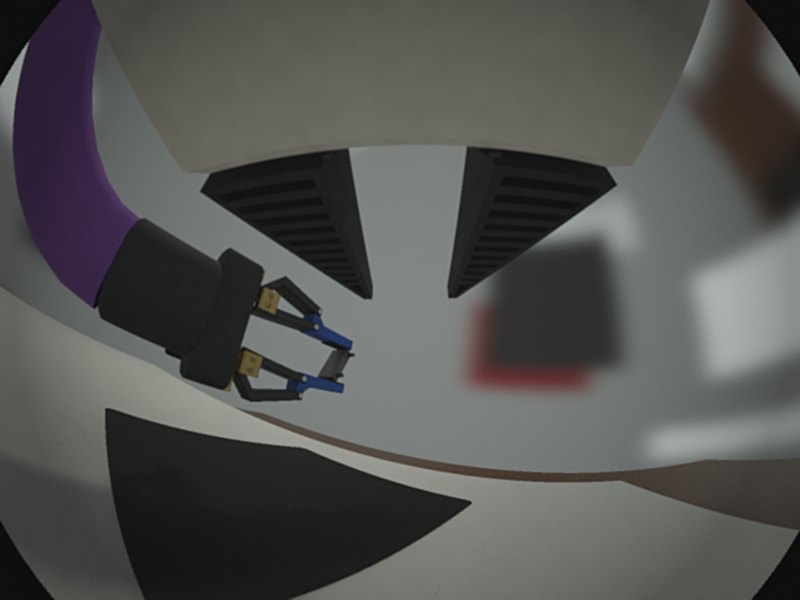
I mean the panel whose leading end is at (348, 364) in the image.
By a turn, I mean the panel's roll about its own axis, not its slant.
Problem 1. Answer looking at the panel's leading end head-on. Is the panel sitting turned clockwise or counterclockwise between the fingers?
Clockwise
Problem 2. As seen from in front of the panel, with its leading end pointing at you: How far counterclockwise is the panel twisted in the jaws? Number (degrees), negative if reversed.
-25
